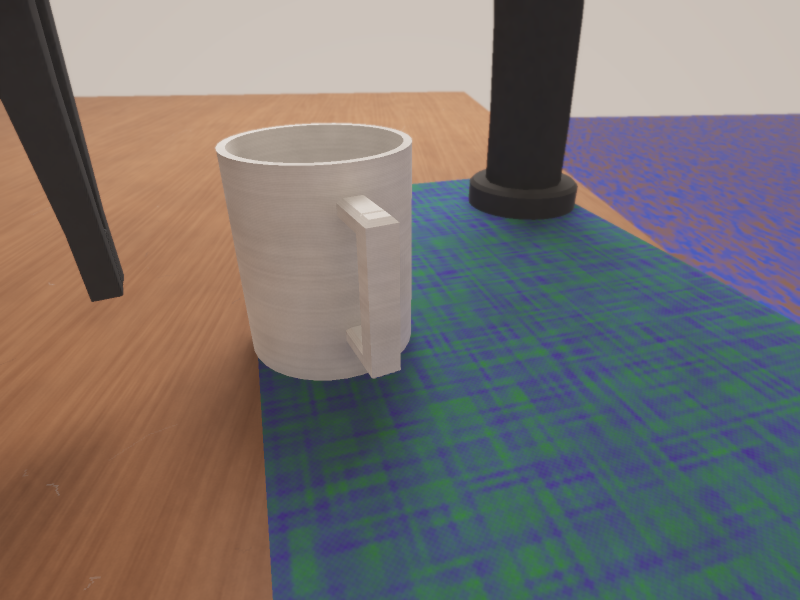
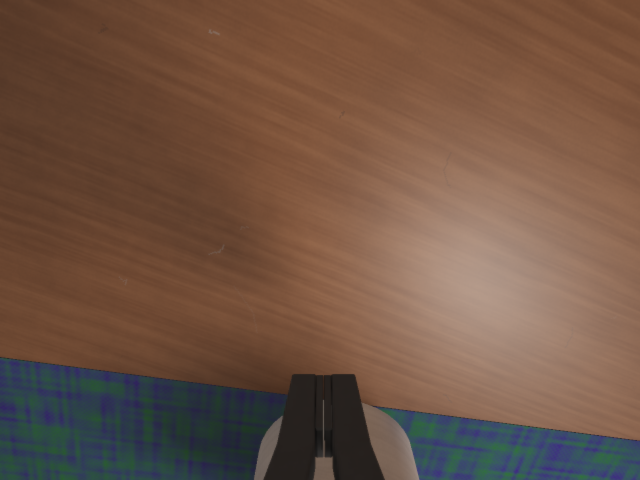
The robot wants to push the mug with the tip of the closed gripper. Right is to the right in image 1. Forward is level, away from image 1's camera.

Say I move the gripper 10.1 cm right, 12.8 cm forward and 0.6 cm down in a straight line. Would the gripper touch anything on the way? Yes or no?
Yes
